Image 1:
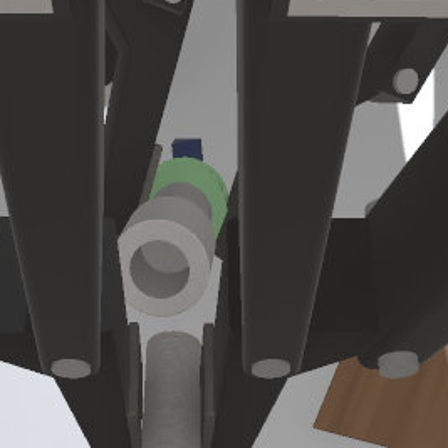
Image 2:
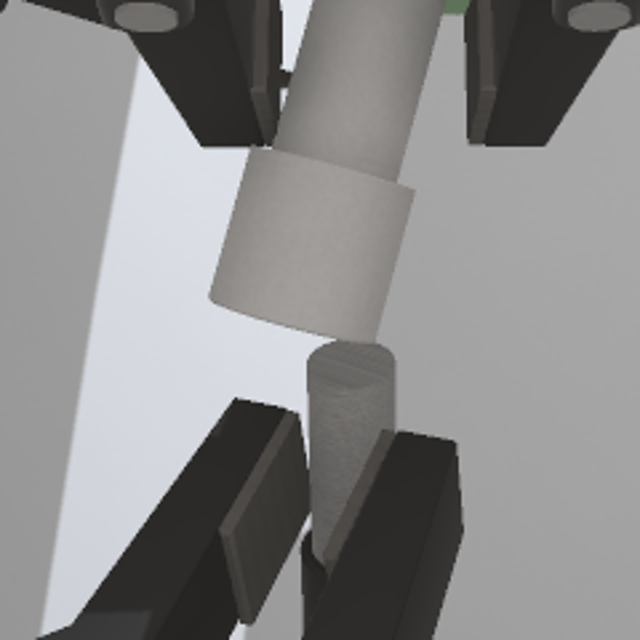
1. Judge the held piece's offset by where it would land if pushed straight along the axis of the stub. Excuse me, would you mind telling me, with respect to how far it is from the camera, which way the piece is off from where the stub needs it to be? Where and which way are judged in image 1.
Too near the camera

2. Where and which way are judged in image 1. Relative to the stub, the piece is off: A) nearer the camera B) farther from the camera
A

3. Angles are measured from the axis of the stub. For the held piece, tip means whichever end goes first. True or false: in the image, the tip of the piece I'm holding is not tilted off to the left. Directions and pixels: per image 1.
False

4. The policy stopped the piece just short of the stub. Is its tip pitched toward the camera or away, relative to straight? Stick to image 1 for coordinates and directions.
Its tip is pitched toward the camera.

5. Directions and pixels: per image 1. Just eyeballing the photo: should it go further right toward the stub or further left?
It should go further right.

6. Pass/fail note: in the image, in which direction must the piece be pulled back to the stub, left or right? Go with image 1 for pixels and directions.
Right
